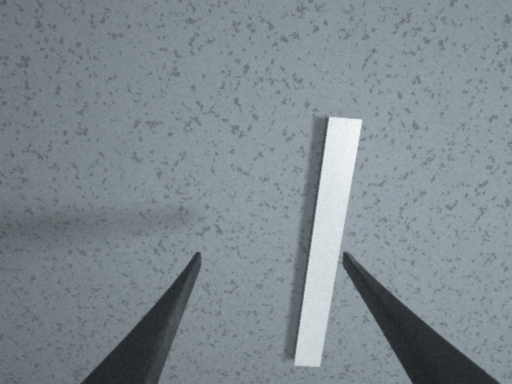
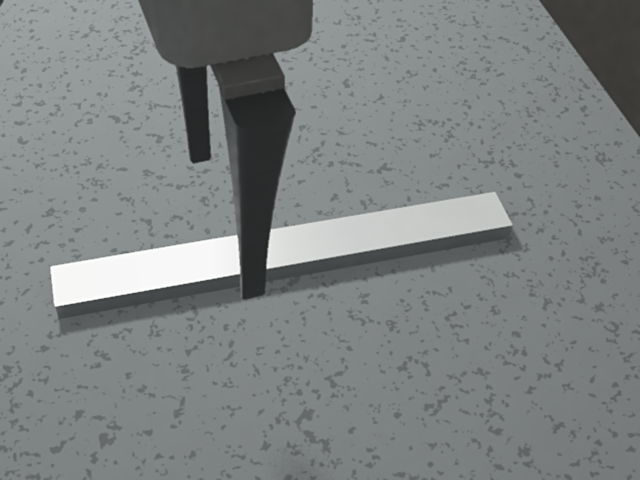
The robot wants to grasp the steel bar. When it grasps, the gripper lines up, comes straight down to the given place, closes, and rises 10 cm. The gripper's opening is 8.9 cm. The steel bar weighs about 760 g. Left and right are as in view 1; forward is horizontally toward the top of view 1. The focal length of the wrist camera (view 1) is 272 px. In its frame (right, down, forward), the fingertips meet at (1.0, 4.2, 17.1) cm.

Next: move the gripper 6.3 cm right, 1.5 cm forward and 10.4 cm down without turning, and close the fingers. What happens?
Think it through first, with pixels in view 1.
Open fingertips: (284, 192) and (374, 192)
Their height above the table: 0.3 cm
Way in: clear.
The fingers overlap it by 0.9 cm from their tips.
Width at the pads: 2.9 cm
Once gripped, the pads press on it about 5° from head-on.
Weight: about 760 g
Center of mass: (322, 254), 6.6 cm horizontally from the middle of where it's gripped
That's more twist than the pads can resist.
Answer: It swings in the fingers, since they grip too far from its center of mass.

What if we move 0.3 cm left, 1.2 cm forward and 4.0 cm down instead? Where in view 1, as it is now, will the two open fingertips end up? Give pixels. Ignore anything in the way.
(206, 218) and (323, 217)

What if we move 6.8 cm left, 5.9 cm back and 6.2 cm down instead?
(142, 283) and (241, 283)
